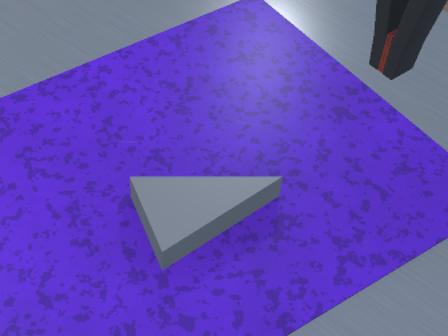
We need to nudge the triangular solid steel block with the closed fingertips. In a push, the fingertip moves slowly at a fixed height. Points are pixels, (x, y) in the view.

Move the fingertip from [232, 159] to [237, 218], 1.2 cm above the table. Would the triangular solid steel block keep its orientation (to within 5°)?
No.
